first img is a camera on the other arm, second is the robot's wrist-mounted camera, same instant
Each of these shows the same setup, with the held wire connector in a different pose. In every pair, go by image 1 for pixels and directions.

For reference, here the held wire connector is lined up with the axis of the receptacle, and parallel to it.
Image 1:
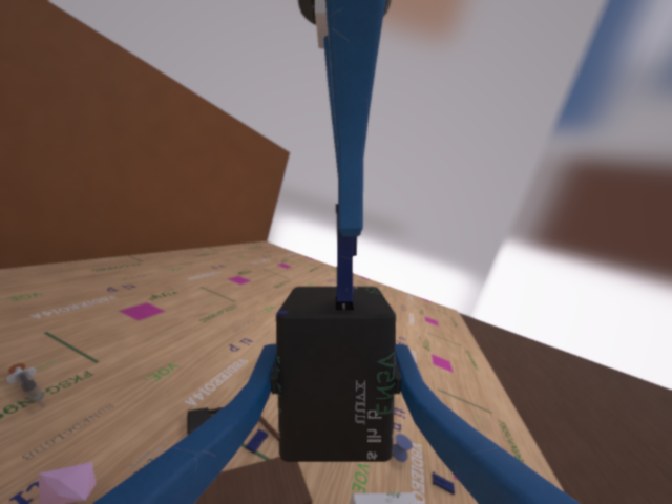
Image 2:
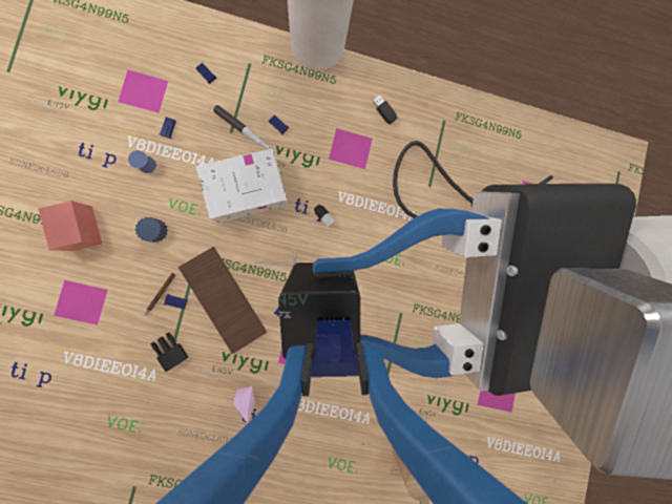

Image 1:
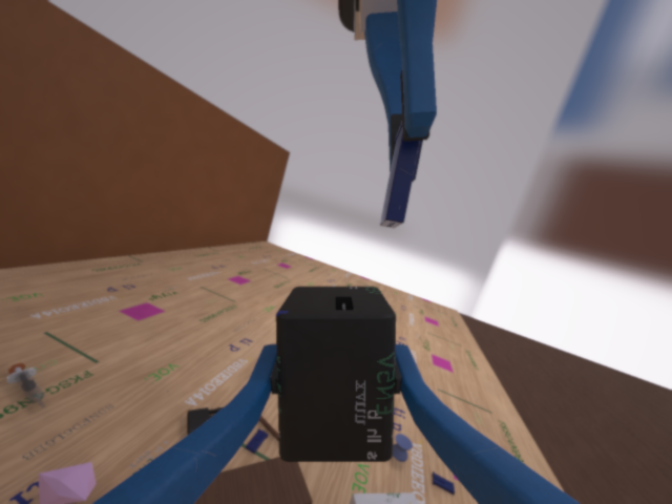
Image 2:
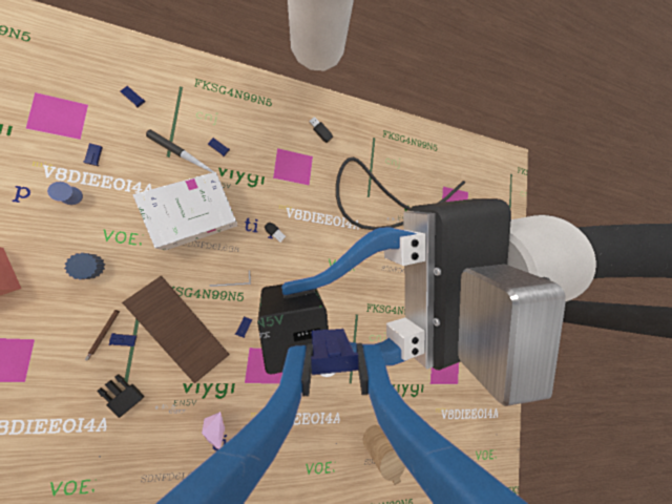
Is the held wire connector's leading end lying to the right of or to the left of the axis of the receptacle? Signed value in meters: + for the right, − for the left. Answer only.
+0.013

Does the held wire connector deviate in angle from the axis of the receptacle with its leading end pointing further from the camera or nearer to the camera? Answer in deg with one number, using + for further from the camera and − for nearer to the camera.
-7

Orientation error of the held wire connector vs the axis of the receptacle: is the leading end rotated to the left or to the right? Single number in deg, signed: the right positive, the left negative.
-10

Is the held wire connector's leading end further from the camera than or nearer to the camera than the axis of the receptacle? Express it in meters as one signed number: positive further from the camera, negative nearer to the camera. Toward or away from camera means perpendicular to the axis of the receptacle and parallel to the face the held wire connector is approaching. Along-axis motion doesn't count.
-0.005

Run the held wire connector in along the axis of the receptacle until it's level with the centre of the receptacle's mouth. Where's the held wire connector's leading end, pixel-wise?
[388, 310]

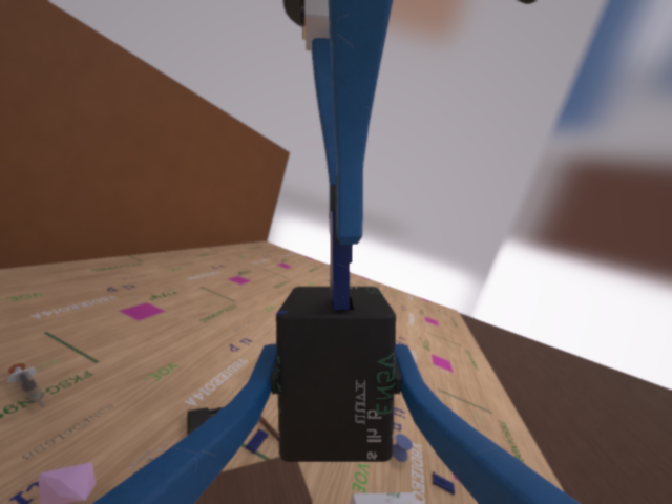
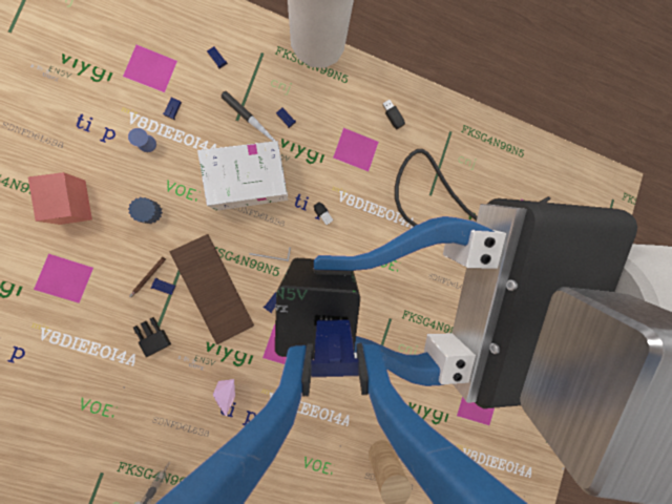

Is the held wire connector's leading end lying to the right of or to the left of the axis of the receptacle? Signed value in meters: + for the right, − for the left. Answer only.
-0.002

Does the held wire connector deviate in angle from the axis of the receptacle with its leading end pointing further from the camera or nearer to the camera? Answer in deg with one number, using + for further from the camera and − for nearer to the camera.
+1

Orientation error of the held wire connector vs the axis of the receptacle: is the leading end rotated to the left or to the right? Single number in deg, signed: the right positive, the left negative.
0

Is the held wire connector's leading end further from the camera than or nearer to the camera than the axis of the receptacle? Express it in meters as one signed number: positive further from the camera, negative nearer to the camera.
-0.001

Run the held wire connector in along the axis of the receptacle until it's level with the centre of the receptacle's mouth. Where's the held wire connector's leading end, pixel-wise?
[338, 303]
